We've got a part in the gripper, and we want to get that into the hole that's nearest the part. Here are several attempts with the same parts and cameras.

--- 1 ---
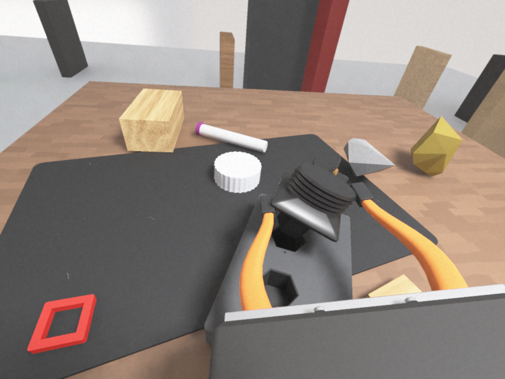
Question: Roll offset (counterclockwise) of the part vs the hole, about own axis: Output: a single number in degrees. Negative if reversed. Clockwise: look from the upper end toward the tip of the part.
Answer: -3

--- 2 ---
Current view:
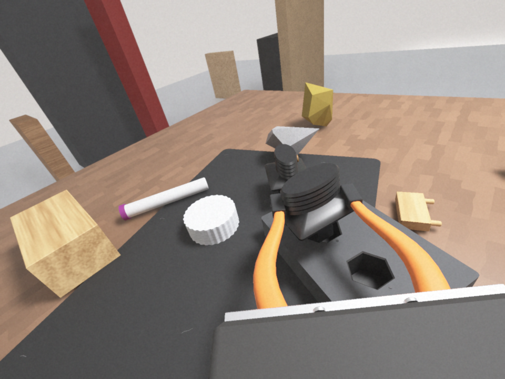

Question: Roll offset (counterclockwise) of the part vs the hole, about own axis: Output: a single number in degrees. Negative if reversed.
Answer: -2

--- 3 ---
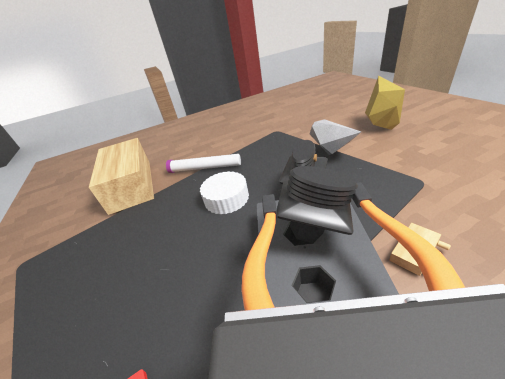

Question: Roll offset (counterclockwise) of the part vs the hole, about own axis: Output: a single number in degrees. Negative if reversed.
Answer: -15

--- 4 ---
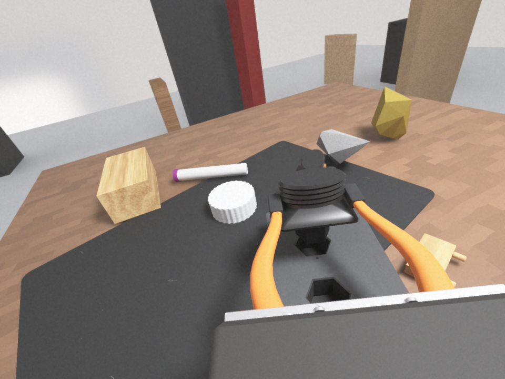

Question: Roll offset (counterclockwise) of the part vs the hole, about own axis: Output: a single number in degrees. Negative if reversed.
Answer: 0

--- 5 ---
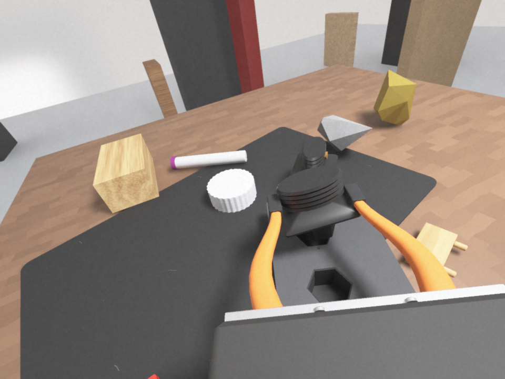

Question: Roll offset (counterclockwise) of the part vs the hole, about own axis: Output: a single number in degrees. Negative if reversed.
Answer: 4

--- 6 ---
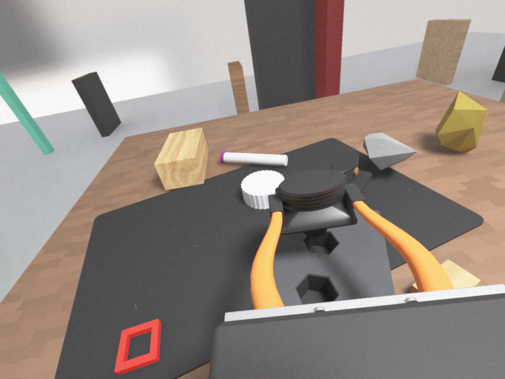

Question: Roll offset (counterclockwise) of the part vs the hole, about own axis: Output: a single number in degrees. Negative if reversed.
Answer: 16
